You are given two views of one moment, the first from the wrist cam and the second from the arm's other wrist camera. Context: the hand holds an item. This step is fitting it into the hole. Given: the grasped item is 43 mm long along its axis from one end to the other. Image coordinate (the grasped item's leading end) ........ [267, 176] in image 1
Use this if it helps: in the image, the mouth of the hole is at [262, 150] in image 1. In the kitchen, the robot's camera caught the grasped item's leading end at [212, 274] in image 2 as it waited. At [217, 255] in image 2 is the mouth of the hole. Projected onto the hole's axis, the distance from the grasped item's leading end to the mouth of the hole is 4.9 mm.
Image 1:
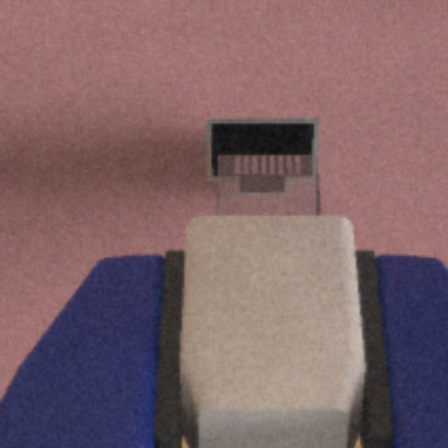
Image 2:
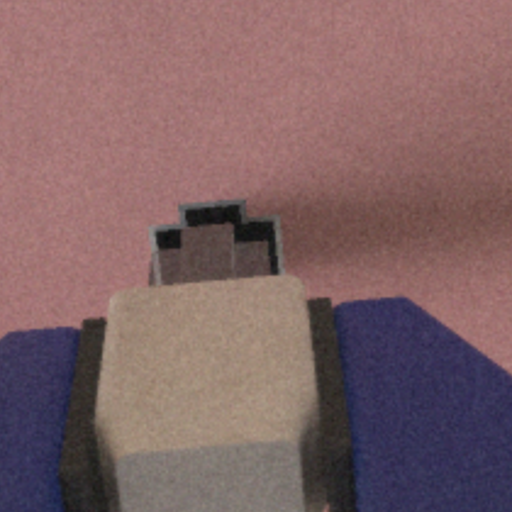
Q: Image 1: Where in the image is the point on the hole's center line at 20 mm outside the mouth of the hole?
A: [265, 238]
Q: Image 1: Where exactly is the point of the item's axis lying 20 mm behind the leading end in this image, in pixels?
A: [269, 287]
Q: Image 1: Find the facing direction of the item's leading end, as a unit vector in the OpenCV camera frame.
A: [0.00, -0.67, 0.75]
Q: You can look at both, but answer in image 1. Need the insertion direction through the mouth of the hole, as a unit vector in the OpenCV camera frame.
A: [0.00, -0.57, 0.82]
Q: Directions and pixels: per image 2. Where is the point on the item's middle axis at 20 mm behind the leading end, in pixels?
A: [212, 366]
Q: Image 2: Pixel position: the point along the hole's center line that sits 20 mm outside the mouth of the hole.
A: [219, 365]
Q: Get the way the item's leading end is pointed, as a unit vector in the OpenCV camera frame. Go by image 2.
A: [-0.03, -0.43, 0.90]
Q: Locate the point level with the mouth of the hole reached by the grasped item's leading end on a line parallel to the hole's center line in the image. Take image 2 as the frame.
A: [212, 249]
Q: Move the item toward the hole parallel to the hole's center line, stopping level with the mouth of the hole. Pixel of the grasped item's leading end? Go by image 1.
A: [266, 155]
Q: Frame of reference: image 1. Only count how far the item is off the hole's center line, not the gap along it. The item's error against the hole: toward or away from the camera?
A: Away
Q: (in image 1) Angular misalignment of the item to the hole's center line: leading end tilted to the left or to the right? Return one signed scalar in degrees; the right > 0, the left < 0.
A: 1
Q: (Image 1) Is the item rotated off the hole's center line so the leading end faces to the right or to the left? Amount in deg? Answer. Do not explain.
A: 1° right
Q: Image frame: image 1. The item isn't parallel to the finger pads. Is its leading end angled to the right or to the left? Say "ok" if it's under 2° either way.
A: ok
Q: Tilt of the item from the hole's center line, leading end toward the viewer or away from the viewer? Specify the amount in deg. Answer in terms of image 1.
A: 7° toward
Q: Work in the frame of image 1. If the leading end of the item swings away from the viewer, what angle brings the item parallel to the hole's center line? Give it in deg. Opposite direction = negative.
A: 7
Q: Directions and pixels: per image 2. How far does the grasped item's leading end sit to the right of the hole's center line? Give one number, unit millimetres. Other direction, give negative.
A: -0.6
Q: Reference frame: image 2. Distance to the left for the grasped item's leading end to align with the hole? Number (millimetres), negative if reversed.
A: -0.6
